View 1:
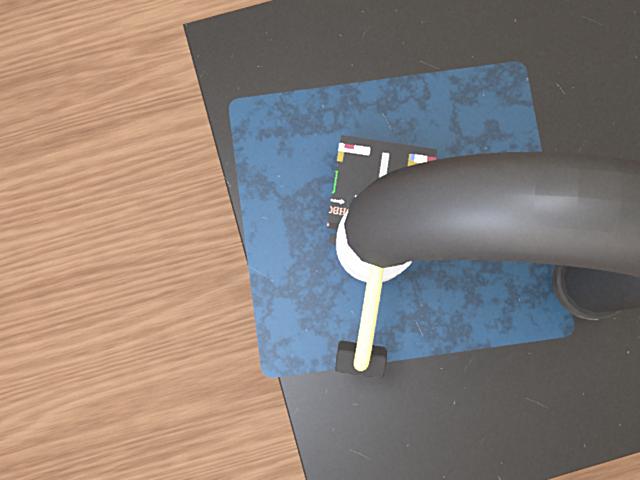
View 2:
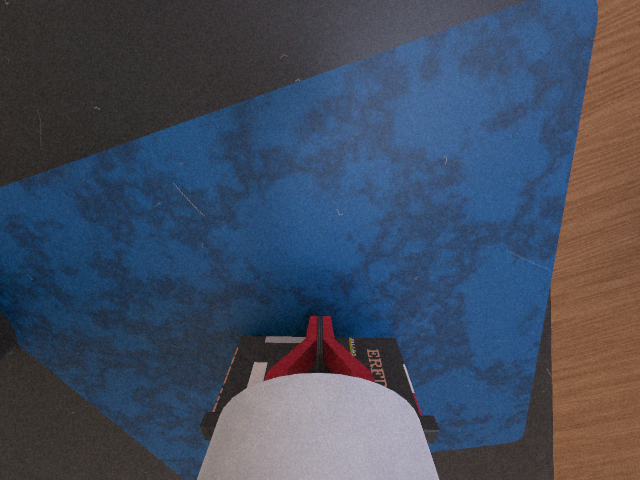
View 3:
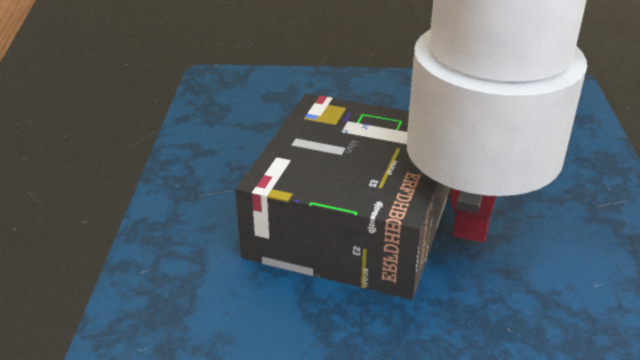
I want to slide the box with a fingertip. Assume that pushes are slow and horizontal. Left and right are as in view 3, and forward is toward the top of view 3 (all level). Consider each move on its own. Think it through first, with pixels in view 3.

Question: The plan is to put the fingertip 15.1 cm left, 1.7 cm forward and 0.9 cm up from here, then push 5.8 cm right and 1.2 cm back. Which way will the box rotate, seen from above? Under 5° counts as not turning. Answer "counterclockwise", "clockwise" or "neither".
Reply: Center of mass: (354, 186)
Path: (214, 203) to (311, 215)
Looking along the push, its line passes 2.4 cm right of the center of mass.
Pushing on the right turns it counterclockwise.
Answer: counterclockwise

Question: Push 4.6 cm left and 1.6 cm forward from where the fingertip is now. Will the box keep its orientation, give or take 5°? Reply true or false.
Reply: Center of mass: (354, 186)
Path: (470, 232) to (389, 215)
Looking along the push, its line passes 0.1 cm left of the center of mass.
That leaves almost no lever to turn it.
Answer: true

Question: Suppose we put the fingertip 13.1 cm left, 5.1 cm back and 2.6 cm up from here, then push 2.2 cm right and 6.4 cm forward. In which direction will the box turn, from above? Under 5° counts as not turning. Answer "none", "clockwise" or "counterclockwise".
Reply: Center of mass: (354, 186)
Path: (234, 257) to (283, 183)
Looking along the push, its line passes 3.6 cm left of the center of mass.
Pushing on the left turns it clockwise.
Answer: clockwise
